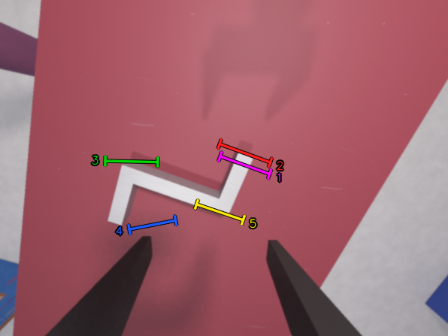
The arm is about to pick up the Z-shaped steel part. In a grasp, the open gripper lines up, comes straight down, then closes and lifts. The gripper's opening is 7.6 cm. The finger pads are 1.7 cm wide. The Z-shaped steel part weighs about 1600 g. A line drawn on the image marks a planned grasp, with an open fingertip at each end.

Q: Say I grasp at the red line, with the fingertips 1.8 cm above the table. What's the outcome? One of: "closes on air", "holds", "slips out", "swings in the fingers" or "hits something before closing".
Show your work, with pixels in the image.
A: Open fingertips: [219, 143] and [270, 162]
Way in: clear.
The fingers overlap it by 1.3 cm from their tips.
Width at the pads: 2.0 cm
Once gripped, the pads press on it head-on.
Weight: about 1600 g
Center of mass: [178, 187], 10.6 cm horizontally from the middle of where it's gripped
That's more twist than the pads can resist.
Answer: swings in the fingers
